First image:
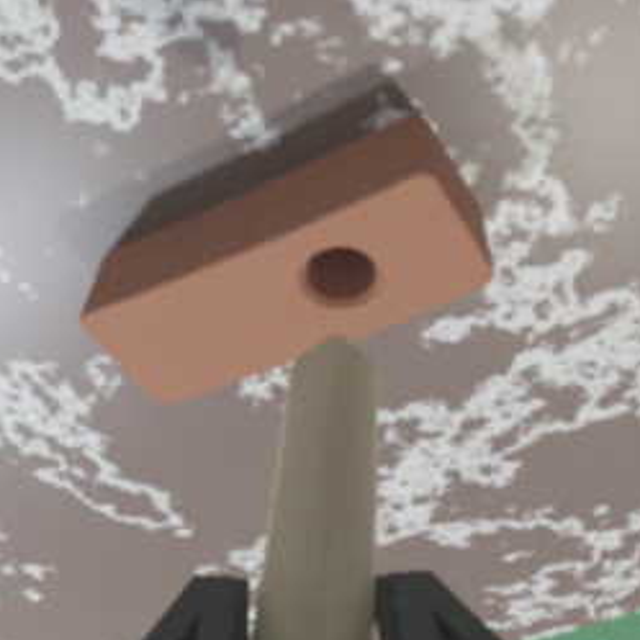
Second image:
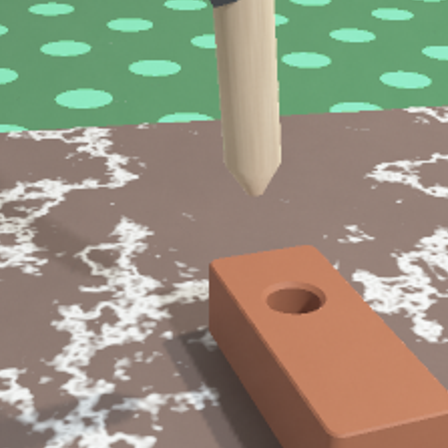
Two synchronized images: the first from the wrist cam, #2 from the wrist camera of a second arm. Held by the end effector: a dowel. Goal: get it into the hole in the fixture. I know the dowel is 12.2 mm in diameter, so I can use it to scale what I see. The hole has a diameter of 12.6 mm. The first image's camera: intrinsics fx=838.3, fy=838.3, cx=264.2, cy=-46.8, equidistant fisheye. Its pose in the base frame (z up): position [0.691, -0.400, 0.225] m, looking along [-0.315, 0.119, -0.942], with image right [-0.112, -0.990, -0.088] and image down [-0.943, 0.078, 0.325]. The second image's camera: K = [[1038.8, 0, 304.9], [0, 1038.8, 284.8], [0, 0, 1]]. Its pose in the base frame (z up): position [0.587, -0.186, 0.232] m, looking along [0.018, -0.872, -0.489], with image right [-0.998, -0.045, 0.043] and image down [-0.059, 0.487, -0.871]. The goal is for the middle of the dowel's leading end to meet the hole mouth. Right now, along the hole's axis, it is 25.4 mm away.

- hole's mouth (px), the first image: (340, 278)
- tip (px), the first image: (335, 343)
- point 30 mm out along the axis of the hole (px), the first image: (337, 408)
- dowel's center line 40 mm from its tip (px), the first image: (318, 574)
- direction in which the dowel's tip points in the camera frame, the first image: [0.11, -0.26, 0.96]
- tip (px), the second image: (254, 192)
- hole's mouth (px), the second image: (293, 297)
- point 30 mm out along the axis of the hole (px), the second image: (299, 176)
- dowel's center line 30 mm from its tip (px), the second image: (246, 57)
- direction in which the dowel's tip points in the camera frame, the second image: [0.03, 0.87, 0.50]
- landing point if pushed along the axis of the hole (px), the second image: (252, 294)
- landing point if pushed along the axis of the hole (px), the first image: (338, 236)

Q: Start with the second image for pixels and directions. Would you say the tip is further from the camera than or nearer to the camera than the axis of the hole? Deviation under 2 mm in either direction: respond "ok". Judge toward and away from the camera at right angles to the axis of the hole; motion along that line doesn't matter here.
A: ok

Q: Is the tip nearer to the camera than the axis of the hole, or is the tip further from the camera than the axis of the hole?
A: further

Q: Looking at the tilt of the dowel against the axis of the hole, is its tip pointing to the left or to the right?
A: right

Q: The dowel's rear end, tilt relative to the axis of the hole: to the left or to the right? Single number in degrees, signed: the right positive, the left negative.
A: -4

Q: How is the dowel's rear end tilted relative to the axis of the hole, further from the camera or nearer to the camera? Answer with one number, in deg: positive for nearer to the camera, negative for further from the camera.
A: 1

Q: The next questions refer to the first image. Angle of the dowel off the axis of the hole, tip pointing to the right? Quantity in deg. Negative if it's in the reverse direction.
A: 1

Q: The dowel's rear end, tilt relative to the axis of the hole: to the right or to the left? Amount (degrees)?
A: left, 1°
